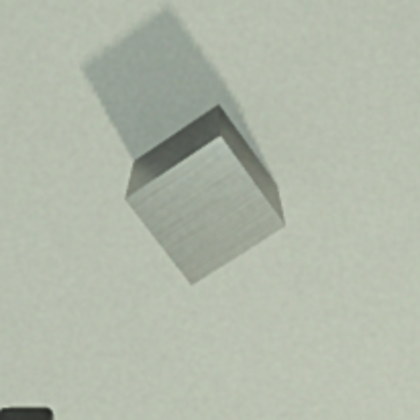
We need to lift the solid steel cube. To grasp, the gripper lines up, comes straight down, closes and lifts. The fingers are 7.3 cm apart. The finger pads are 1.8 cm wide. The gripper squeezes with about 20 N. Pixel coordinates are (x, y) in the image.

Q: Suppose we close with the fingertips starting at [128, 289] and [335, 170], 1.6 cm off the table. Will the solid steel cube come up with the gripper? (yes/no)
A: yes
